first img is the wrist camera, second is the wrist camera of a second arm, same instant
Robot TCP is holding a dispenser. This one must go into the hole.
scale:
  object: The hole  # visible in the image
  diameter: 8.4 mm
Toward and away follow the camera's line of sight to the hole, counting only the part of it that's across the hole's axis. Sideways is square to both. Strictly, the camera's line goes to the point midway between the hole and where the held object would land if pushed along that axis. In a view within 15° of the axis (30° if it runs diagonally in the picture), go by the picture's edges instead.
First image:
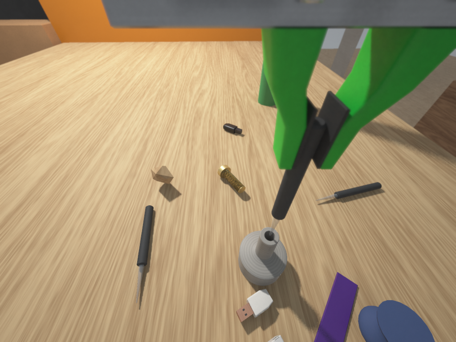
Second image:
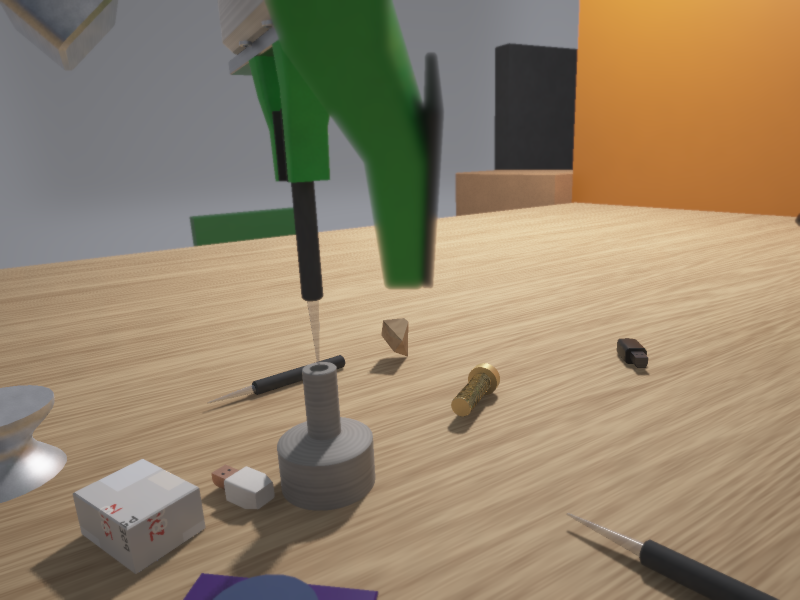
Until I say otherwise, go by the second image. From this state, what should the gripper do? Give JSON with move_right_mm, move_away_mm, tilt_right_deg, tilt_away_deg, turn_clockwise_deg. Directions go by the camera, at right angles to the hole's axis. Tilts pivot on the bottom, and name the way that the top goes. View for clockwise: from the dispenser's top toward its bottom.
{"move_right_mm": 0.2, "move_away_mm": 0.1, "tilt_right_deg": 0, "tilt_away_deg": 0, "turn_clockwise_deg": 0}
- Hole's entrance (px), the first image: (269, 235)
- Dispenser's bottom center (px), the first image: (270, 235)
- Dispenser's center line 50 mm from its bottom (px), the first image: (285, 196)
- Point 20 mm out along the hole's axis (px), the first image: (274, 223)
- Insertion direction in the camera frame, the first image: [0.00, 0.70, 0.72]
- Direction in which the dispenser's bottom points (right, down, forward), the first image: [0.00, 0.70, 0.72]
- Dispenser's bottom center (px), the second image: (318, 365)
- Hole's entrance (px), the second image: (319, 367)
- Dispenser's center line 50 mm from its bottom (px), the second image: (308, 253)
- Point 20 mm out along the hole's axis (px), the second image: (315, 324)
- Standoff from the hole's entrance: 1.2 mm
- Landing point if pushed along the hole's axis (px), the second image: (318, 368)
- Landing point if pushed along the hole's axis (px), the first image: (269, 235)
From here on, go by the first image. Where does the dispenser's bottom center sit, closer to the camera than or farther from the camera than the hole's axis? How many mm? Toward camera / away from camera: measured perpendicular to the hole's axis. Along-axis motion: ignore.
Closer, 0.1 mm
